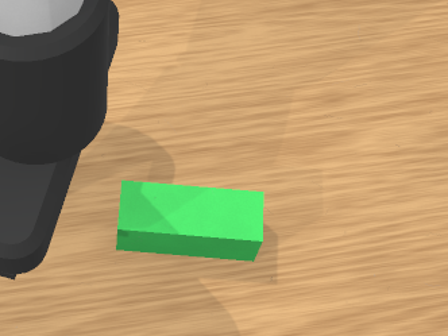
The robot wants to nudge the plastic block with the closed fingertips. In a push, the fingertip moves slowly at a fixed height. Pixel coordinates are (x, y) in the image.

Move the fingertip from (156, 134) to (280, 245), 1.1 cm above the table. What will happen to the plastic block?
It slides, and turns clockwise by about 30° (seen from above).
